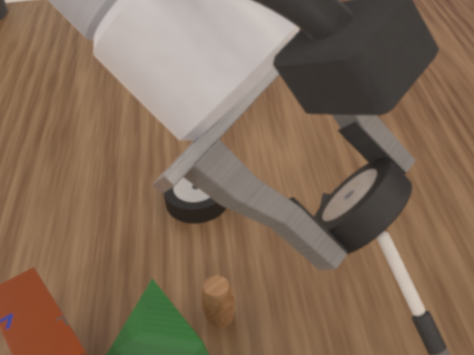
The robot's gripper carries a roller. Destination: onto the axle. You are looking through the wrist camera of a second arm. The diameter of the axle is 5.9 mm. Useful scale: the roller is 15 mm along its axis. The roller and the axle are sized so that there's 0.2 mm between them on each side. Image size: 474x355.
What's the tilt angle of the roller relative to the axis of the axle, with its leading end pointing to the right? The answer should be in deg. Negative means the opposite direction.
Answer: 18
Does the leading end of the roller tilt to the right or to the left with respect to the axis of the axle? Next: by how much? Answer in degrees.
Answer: 18° right
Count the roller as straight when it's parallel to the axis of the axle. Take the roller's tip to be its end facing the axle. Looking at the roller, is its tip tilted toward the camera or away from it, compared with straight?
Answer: away
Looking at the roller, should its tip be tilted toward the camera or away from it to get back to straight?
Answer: toward
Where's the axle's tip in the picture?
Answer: x=381, y=233
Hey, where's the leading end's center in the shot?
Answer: x=371, y=217
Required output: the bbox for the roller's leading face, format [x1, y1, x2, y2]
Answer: [332, 179, 413, 256]
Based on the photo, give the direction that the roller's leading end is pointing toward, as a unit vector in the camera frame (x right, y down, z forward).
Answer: [0.70, 0.71, 0.07]
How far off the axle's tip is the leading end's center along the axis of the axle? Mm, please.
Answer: 9 mm
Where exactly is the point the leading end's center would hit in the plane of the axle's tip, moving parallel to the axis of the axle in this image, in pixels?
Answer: x=379, y=234
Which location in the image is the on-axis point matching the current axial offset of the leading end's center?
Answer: x=373, y=216
